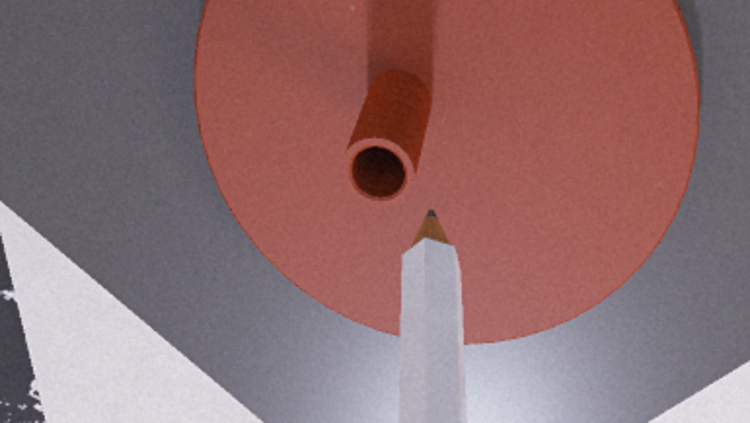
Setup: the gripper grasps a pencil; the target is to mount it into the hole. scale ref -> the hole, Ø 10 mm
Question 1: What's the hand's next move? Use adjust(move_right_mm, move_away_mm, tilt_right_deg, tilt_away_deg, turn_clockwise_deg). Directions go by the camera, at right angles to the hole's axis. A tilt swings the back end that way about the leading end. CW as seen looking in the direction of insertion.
adjust(-10.2, 12.0, -7, -5, 0)
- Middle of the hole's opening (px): (377, 173)
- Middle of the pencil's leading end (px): (431, 211)
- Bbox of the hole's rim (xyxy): [351, 147, 404, 198]
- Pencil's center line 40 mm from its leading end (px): (432, 377)
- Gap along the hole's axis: 33.7 mm
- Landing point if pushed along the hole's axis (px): (447, 129)
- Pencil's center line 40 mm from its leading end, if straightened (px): (404, 349)
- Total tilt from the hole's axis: 8°
